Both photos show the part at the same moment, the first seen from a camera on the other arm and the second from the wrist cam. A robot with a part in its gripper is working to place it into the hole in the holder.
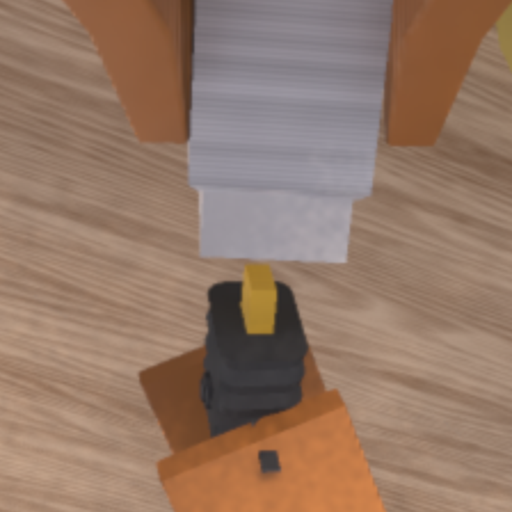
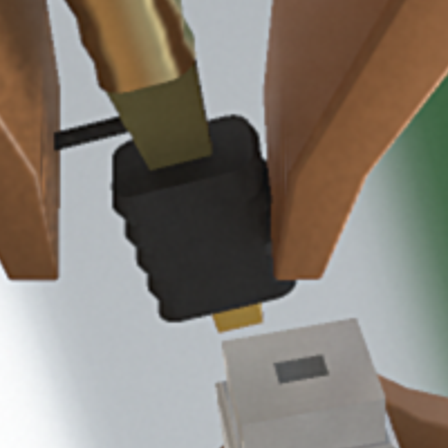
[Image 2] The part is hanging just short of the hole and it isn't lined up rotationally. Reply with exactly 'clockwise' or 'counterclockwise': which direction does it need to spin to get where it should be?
counterclockwise

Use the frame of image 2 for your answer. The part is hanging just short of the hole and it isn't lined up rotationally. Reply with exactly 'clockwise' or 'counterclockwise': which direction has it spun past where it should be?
clockwise

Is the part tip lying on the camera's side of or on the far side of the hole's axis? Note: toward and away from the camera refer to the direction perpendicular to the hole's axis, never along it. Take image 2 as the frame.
Camera's side

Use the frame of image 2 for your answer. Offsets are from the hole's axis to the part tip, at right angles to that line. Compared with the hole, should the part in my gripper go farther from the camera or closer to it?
It should go farther from the camera.

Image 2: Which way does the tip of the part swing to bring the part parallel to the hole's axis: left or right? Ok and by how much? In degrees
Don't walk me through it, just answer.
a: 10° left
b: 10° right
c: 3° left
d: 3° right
a

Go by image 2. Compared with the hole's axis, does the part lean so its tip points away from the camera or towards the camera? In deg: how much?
1° away
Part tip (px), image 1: [260, 277]
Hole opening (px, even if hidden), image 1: [269, 225]
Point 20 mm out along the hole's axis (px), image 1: [256, 384]
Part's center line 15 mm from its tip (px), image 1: [251, 375]
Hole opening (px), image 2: [301, 369]
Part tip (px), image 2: [240, 319]
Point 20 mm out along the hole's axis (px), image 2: [291, 233]
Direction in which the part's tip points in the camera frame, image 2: [0.21, 0.62, 0.76]
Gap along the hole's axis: 9.4 mm
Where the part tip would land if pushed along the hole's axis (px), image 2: [247, 379]
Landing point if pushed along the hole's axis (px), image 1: [266, 202]
